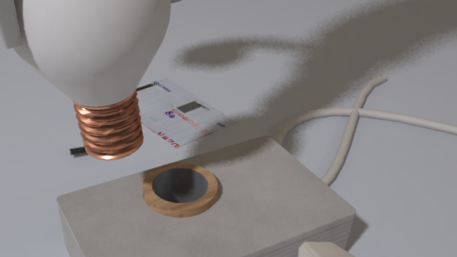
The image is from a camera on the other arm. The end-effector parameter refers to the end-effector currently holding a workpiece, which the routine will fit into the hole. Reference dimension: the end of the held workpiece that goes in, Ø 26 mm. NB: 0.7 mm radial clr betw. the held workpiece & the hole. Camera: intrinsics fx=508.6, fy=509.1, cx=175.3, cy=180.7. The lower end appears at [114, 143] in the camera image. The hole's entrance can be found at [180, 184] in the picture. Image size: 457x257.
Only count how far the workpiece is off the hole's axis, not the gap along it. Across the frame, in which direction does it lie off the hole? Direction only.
left

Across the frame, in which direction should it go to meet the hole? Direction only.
right

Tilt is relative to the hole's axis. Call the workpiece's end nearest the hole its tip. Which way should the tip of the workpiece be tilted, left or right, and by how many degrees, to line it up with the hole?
Left, 5 degrees

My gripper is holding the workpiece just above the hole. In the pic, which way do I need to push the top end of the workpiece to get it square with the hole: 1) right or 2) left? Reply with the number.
1

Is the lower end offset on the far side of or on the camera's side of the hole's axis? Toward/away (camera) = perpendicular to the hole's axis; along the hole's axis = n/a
camera's side

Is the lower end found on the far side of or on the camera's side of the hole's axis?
camera's side

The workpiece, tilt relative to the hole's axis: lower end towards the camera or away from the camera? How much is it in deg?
1° away

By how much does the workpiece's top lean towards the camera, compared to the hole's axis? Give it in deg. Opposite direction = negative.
1
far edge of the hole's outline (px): [178, 168]
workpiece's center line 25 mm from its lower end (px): [103, 91]
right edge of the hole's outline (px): [208, 183]
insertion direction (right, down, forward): [0.00, 0.79, 0.62]
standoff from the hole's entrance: 32.9 mm
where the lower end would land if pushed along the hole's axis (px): [119, 202]
